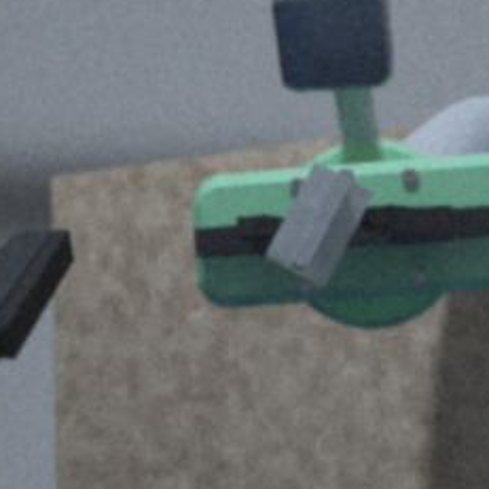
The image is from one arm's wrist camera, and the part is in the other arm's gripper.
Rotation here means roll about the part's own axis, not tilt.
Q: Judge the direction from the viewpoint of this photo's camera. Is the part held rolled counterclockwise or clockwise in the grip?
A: Clockwise

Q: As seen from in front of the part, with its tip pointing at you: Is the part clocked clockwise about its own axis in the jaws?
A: Yes

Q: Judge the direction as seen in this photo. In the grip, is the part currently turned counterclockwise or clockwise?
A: Clockwise

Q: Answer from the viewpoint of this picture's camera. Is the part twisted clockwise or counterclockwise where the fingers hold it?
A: Clockwise
